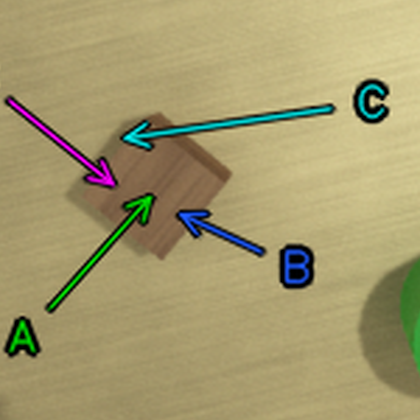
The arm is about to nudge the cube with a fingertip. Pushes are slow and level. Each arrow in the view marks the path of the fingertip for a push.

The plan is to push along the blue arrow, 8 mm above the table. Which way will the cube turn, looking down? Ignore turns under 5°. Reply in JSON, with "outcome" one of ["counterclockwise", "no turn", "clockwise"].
{"outcome": "clockwise"}
